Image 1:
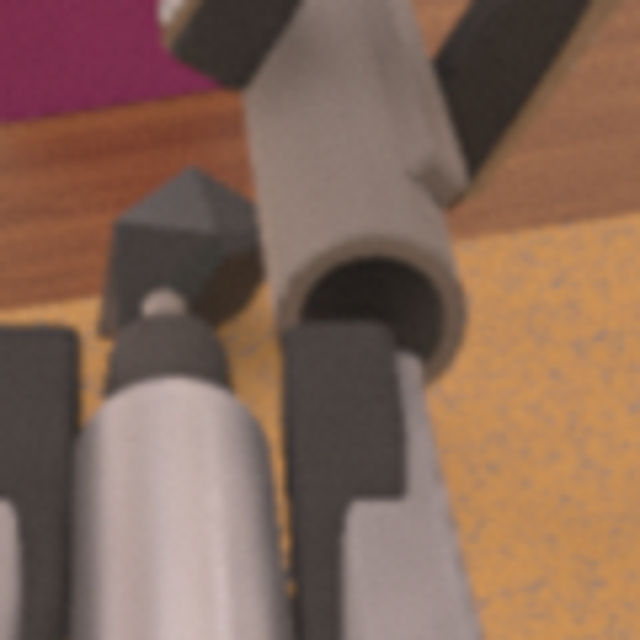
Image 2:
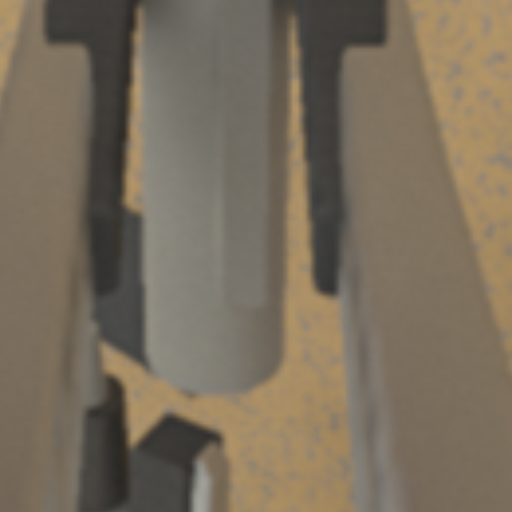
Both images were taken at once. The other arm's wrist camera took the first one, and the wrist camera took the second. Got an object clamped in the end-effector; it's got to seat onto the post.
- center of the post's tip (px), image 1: [164, 309]
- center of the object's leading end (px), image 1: [372, 322]
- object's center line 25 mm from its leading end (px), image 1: [339, 168]
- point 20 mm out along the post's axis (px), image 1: [157, 182]
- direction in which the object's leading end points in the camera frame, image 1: [0.03, 0.45, -0.89]
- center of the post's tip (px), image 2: [84, 326]
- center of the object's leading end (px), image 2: [215, 354]
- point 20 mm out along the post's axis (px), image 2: [76, 142]
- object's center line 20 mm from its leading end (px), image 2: [215, 167]
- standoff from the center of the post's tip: 1.0 mm
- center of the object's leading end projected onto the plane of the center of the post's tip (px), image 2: [215, 363]
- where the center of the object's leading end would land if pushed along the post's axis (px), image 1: [373, 329]
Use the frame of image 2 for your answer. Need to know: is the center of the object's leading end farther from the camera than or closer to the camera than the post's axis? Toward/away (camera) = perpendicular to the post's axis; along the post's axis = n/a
closer
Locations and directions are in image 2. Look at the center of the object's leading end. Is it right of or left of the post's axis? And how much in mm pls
11.8 mm right
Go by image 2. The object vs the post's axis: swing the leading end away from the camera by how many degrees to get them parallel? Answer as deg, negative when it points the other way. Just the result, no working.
0
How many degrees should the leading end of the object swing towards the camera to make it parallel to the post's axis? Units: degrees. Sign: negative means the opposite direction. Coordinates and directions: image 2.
0
